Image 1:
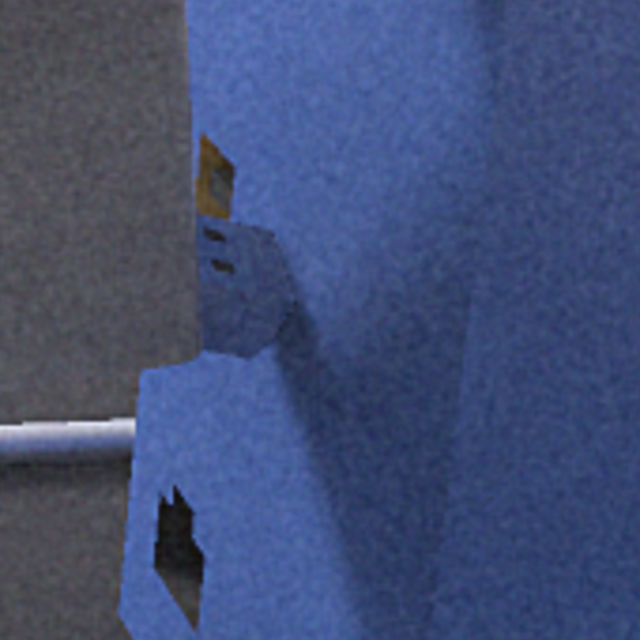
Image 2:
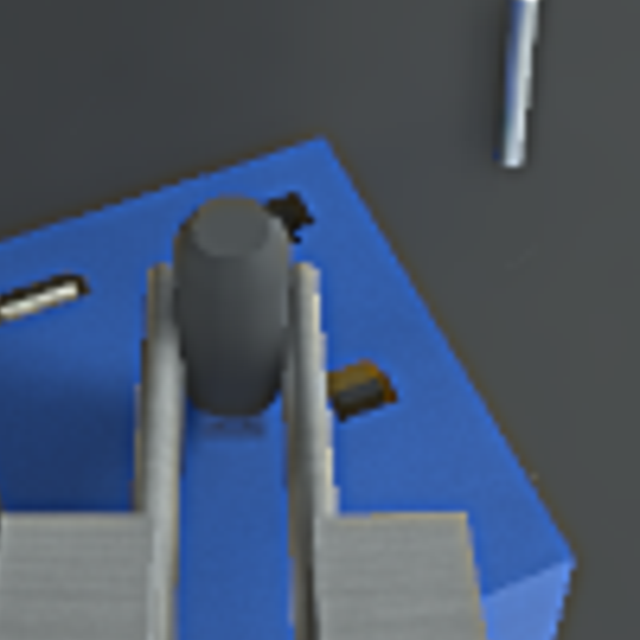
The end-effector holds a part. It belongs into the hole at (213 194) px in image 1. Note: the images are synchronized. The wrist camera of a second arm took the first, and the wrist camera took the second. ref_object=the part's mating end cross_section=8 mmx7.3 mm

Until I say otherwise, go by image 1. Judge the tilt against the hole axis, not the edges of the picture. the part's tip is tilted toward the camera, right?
no

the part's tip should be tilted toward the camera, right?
yes

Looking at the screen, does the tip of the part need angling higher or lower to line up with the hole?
Higher

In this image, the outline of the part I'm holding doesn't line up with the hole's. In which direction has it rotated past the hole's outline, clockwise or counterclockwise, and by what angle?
Clockwise, 21°.

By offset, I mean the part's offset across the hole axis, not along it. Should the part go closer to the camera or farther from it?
Farther

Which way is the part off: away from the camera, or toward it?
toward
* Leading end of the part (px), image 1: [266, 300]
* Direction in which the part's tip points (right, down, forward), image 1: [0.91, 0.24, 0.34]
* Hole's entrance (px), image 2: [358, 388]
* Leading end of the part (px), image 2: [232, 412]
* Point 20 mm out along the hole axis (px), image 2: [356, 294]
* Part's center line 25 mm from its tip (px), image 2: [232, 334]
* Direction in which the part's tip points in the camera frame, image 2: [-0.01, 0.50, 0.87]
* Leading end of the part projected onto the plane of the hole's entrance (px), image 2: [233, 417]
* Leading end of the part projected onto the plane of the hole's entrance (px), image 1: [281, 300]

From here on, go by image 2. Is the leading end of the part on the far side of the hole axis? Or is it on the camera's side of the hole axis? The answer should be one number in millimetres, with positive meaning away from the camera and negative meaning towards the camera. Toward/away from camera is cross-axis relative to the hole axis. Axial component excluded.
-3.0

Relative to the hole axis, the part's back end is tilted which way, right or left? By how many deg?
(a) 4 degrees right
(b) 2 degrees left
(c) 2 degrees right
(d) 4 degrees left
a

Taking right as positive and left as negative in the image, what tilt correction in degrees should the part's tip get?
4°

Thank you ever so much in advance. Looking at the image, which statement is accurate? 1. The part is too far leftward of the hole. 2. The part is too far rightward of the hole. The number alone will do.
1

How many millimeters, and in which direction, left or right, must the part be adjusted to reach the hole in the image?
16.7 mm, right
